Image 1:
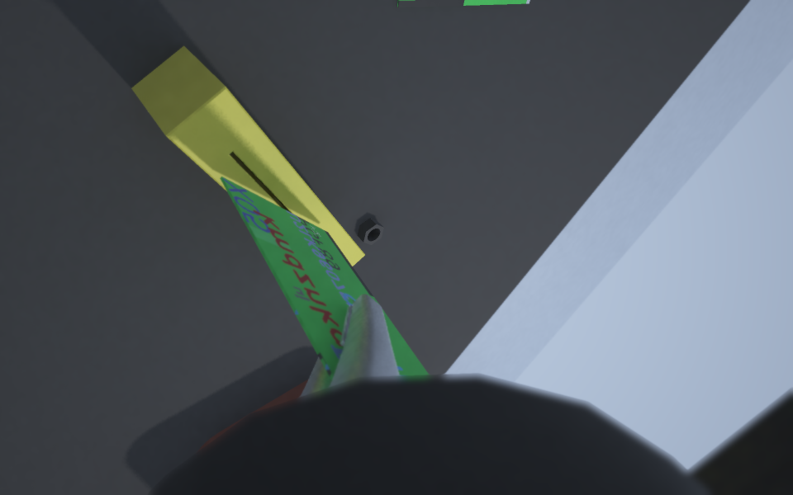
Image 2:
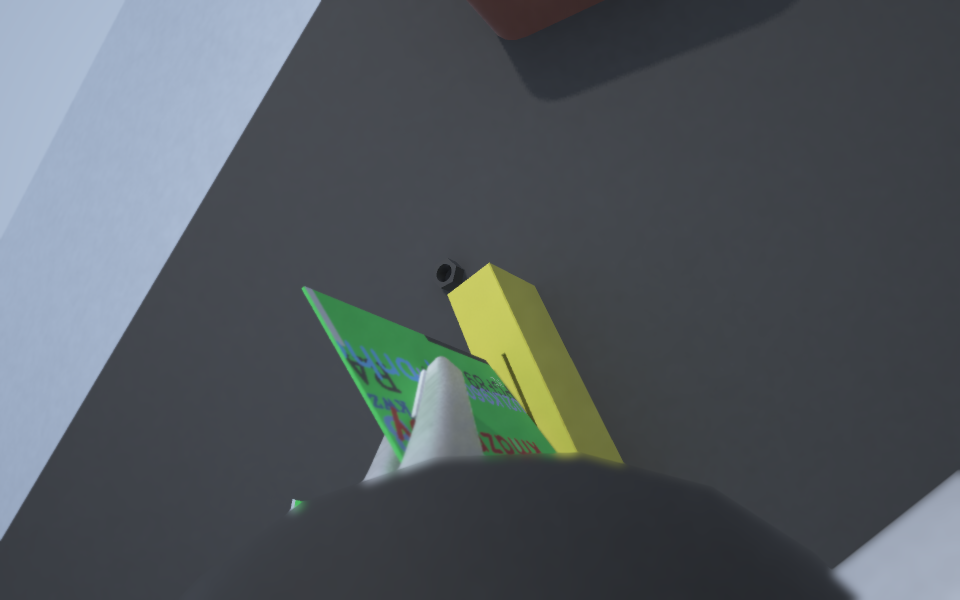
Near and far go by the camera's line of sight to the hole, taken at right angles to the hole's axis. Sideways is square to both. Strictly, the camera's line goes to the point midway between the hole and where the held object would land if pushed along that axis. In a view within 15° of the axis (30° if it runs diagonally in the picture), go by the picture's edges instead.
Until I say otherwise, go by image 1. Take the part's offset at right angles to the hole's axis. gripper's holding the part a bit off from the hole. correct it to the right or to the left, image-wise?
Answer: to the right
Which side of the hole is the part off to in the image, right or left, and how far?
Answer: Left, 0.8 mm
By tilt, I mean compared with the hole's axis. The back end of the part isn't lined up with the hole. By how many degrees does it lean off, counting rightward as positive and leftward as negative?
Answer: -6°
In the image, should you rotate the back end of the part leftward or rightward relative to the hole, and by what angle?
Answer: Rightward, 6°
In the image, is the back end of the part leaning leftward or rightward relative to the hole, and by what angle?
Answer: Leftward, 6°
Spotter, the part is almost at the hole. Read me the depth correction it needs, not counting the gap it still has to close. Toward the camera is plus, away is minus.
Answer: +1.2 mm
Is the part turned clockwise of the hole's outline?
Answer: No.
